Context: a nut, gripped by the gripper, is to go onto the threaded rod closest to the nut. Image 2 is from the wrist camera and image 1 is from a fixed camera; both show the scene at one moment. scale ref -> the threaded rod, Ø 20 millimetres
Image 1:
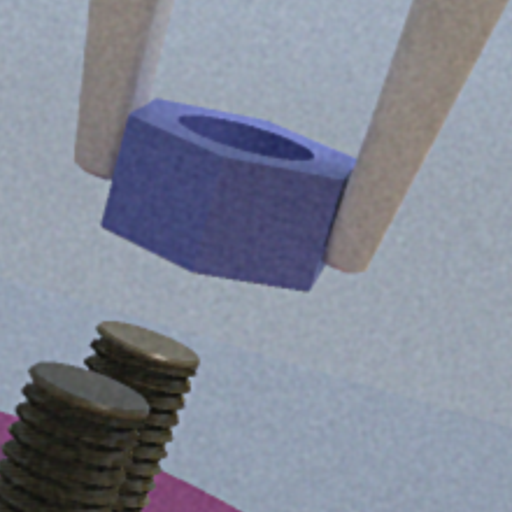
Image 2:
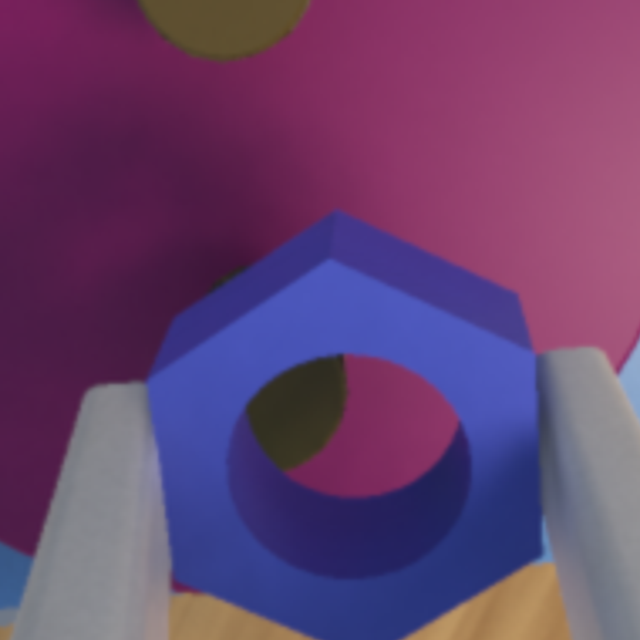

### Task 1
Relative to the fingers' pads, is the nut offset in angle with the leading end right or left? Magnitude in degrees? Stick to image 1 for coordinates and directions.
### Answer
4° right
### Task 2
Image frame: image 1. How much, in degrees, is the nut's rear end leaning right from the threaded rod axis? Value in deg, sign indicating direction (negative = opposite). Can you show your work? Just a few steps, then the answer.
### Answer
Leading end at [215, 247]
10 mm back along its center line: [233, 183]
If it were straight, that would be at [238, 183]
The difference has a component of 5.3 px left
At about 6.77 px/mm, that's 5.3 / 6.77 = 0.8 mm
Its rear end leans asin(0.8 / 10) = 5° that way, so its leading end points right
Answer: -5
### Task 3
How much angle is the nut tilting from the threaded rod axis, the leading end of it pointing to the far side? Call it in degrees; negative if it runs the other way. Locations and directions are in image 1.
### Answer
+6
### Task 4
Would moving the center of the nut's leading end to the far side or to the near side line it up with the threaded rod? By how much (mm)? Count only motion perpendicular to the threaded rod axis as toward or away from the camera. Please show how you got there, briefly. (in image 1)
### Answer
Image 1: leading end at [215, 247], threaded rod at [91, 385]
Image 2: leading end at [353, 397], threaded rod at [260, 394]
Let g be the gap along the axis, d the offset away from image 1's camera, and s the offset to the right in image 1
s ≈ 10.6 mm
In image 1 it looks 25.7 mm out along the axis: 0.97 g + 0.24 d = 25.7
In image 2 it looks -0.6 mm out along the axis: 0.25 g - 0.92 d - 0.3 s = -0.6
Solving: g = 25.5 mm, d = 4.1 mm
Answer: 4.1 mm to the near side
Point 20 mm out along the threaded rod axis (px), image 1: [134, 261]
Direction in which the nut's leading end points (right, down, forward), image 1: [-0.25, 0.89, 0.38]
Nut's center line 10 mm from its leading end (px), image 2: [350, 438]
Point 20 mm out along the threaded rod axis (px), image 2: [255, 445]
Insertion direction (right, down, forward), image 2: [-0.04, -0.23, 0.97]
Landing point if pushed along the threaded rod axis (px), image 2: [345, 340]
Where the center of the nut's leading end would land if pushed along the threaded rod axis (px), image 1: [158, 403]
